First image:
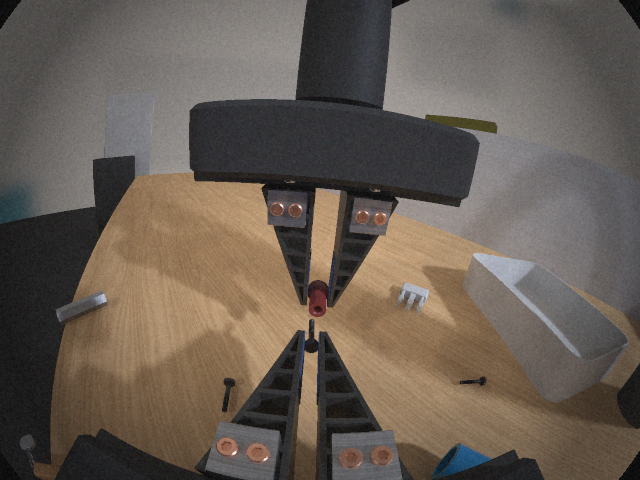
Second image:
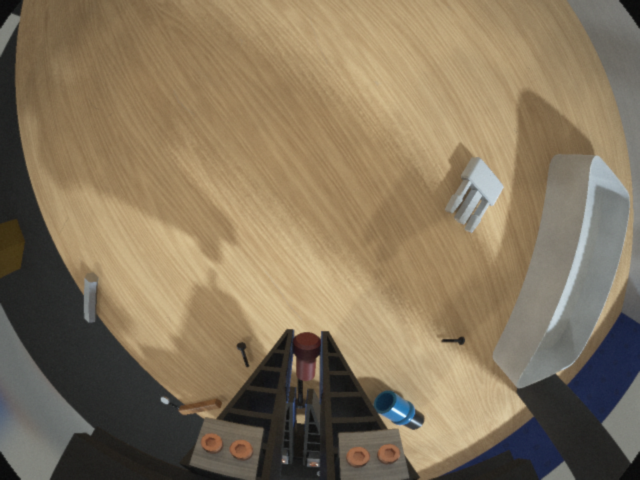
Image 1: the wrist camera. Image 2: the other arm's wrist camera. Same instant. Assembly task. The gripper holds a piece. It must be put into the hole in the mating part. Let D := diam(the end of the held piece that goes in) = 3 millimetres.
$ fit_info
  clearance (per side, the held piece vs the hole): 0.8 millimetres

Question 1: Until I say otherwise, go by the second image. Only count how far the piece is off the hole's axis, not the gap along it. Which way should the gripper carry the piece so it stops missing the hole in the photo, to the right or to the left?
It should carry it to the right.
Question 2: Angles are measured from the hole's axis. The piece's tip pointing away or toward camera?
away
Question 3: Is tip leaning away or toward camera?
away
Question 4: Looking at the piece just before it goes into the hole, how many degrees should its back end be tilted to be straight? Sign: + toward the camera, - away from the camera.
-6.1°
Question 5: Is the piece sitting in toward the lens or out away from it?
out
